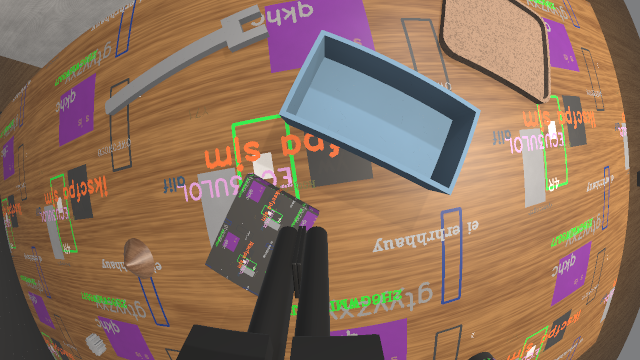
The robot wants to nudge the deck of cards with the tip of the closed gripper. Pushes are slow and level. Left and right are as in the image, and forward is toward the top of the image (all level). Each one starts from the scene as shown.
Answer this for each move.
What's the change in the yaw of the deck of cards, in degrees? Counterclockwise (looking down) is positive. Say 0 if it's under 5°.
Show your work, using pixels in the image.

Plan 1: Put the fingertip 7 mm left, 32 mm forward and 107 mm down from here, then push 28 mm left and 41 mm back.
Center of mass: (259, 239)
Path: (305, 169) to (275, 214)
Looking along the push, its line passes 1 mm right of the center of mass.
That leaves almost no lever to turn it.
Answer: 0

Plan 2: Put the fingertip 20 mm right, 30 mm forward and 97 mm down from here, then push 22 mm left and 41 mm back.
Center of mass: (259, 239)
Path: (336, 172) to (309, 220)
Looking along the push, its line passes 31 mm left of the center of mass.
Pushing on the left turns it clockwise.
Answer: -11
